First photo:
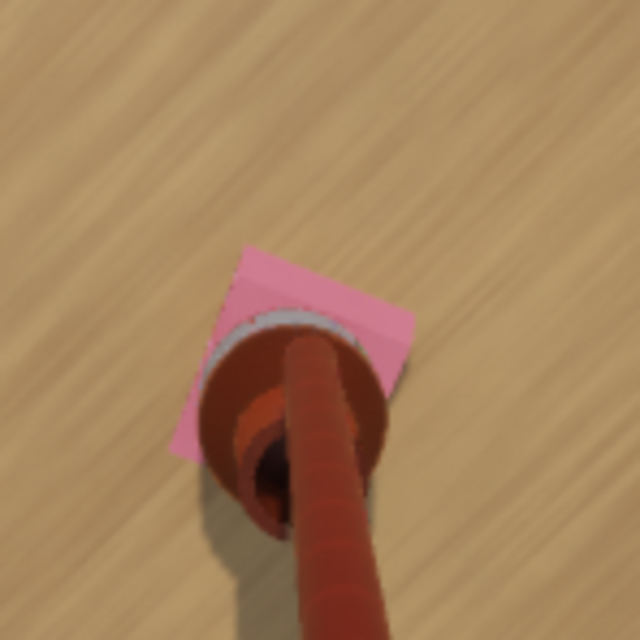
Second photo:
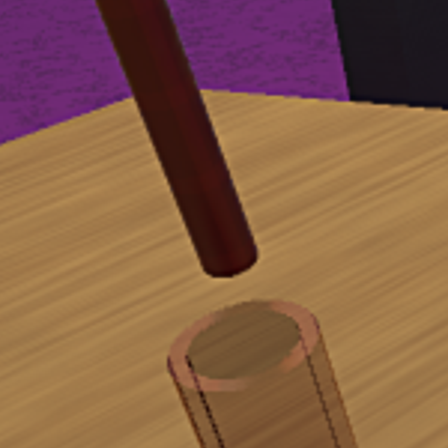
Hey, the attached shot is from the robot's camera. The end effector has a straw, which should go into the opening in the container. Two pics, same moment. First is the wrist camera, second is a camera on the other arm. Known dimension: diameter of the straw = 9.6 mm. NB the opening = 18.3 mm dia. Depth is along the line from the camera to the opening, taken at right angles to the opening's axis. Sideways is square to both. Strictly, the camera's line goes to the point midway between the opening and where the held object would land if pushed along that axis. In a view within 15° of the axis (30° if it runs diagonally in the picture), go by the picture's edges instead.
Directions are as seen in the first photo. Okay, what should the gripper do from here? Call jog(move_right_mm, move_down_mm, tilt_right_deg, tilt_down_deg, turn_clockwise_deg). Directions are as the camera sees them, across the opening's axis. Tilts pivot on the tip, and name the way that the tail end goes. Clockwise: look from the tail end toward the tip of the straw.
jog(-0.3, 21.8, 1, -5, 0)
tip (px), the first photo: (309, 361)
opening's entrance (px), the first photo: (303, 480)
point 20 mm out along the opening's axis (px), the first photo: (308, 507)
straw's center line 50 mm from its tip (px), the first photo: (320, 444)
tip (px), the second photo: (230, 259)
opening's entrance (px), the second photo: (243, 344)
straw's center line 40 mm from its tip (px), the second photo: (143, 32)
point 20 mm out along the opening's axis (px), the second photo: (202, 231)
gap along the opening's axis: 2 mm
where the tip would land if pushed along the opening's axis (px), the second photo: (235, 272)
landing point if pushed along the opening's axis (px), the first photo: (308, 359)
